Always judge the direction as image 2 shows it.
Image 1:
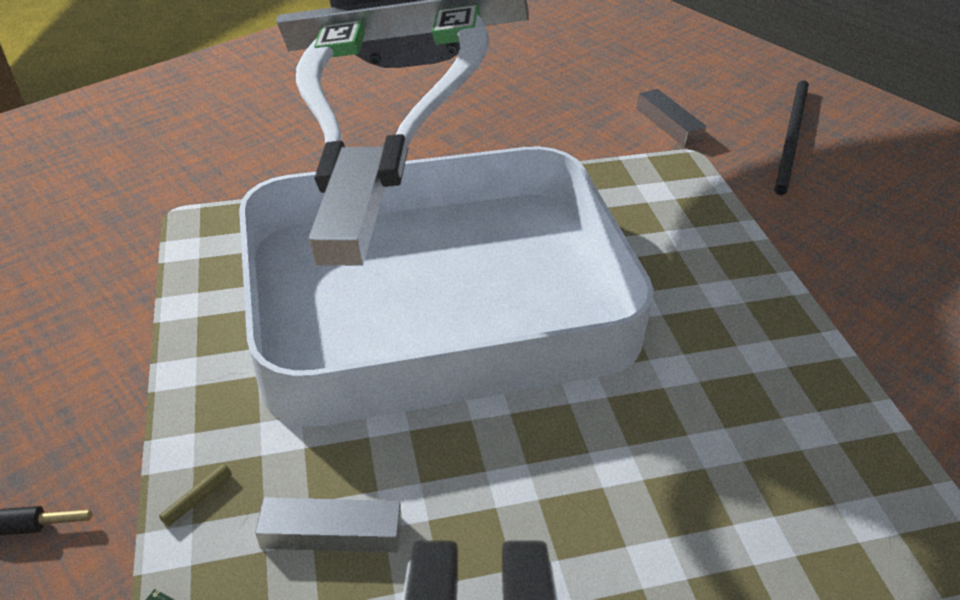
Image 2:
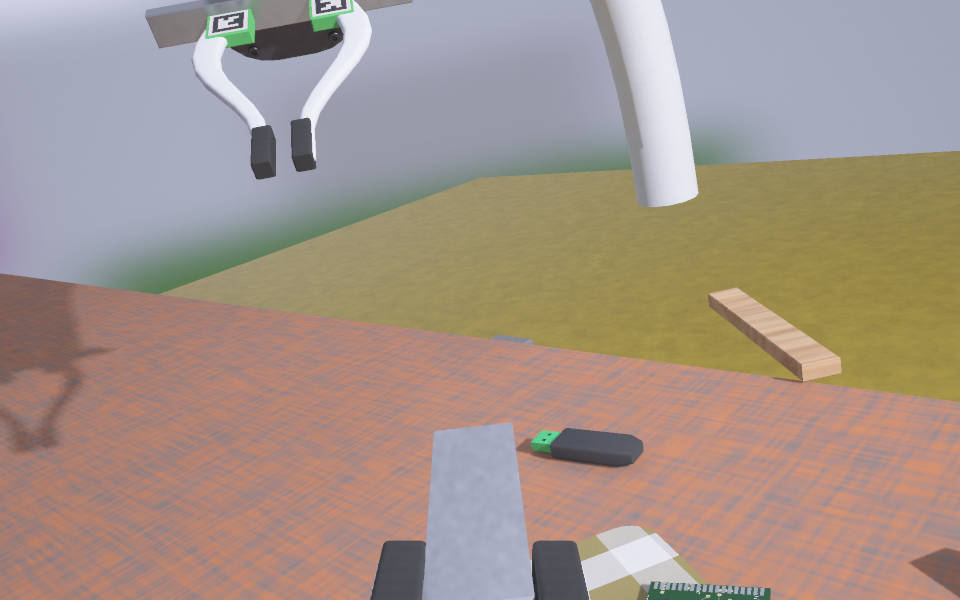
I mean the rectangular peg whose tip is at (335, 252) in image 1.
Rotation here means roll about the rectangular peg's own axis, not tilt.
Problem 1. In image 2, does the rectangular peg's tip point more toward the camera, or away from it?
Away
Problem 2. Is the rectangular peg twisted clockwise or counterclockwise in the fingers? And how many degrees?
Counterclockwise, 7°
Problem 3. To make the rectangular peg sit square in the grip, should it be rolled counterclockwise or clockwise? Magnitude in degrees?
Clockwise, 7°
